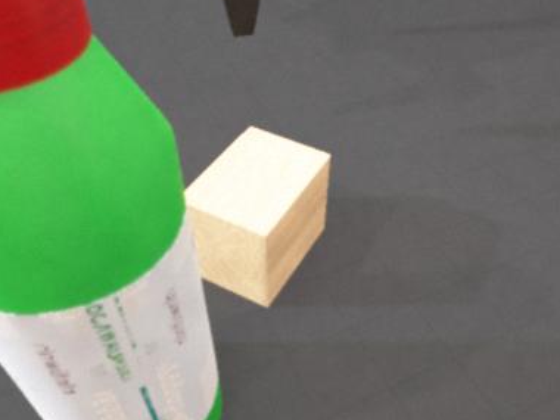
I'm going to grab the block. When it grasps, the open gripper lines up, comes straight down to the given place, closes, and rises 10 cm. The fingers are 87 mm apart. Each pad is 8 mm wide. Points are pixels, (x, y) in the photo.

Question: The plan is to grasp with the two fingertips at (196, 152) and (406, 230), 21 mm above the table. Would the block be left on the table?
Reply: No
